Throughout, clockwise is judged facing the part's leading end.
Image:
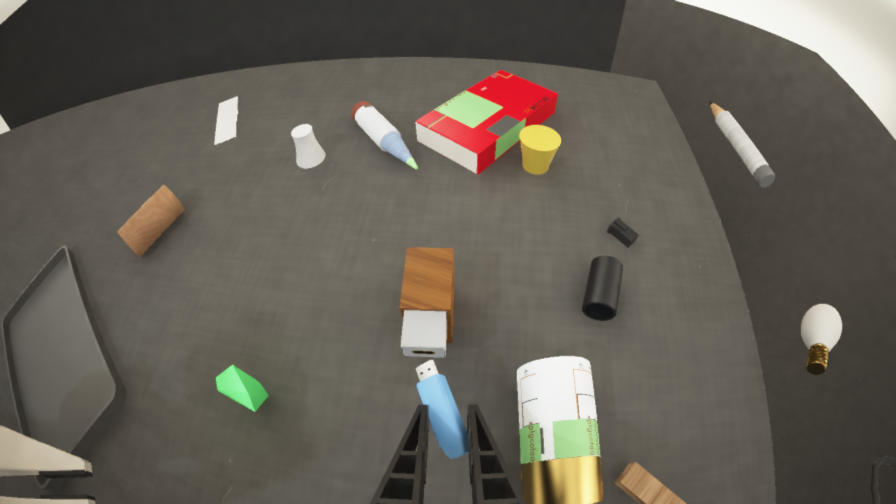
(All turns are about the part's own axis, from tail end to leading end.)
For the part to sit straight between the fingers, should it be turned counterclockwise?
Yes
